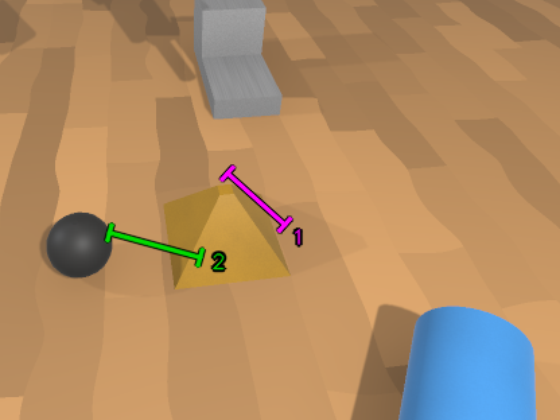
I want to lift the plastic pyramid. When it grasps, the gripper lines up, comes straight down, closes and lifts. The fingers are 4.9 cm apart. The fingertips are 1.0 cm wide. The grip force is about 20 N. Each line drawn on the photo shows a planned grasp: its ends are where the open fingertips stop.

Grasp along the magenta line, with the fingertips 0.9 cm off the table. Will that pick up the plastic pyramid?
No
